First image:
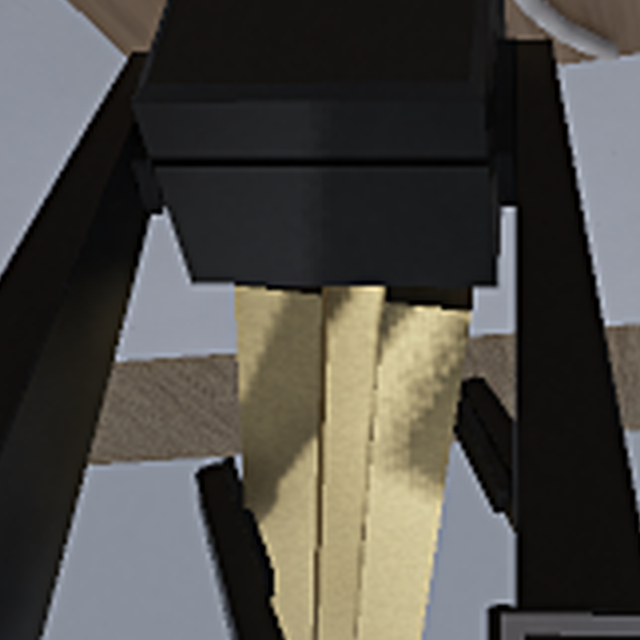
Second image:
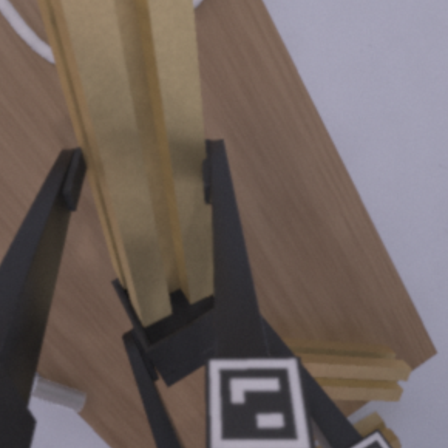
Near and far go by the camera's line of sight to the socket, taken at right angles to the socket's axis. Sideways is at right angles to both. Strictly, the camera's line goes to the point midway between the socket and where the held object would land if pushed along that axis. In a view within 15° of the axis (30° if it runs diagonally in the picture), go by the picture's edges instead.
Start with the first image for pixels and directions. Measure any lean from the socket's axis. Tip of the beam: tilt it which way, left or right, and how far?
9° to the left

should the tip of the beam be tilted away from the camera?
yes
